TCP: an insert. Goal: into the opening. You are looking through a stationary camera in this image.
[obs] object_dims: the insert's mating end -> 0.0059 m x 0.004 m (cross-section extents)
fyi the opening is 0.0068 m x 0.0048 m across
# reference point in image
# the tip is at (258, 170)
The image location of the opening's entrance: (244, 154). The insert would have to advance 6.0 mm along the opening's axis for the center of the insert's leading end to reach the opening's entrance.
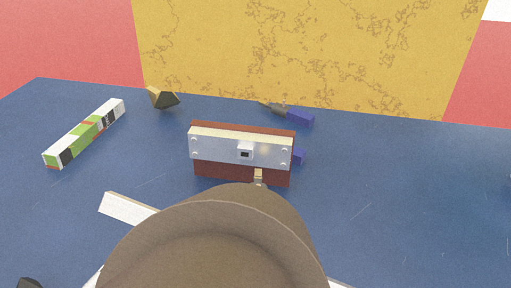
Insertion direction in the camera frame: [0.16, -0.57, 0.81]
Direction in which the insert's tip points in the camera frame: [0.03, -0.58, 0.82]
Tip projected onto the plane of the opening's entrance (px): (259, 165)

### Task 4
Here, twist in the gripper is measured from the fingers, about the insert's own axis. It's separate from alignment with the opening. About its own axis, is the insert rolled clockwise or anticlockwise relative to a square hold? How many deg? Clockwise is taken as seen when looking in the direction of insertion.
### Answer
Unclear from this view: somewhere between 2° clockwise and 40° anticlockwise. A closer look or another angle would help.

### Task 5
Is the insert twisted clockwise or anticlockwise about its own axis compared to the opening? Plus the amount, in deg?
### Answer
Can't tell exactly from this view: somewhere between 29° clockwise and 13° anticlockwise. A closer look or another angle would help.

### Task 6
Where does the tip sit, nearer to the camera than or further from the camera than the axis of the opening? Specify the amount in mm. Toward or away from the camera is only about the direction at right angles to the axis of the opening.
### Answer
Further, 7.7 mm
